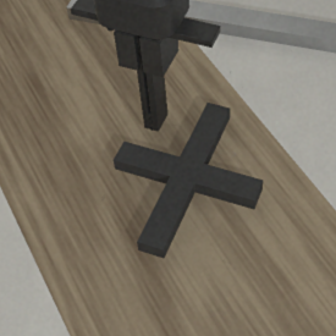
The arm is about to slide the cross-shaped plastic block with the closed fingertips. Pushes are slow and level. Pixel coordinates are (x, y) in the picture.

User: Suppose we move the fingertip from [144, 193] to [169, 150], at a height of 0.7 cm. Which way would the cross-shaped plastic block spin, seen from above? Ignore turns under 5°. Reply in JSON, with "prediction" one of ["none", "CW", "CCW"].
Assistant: {"prediction": "CW"}
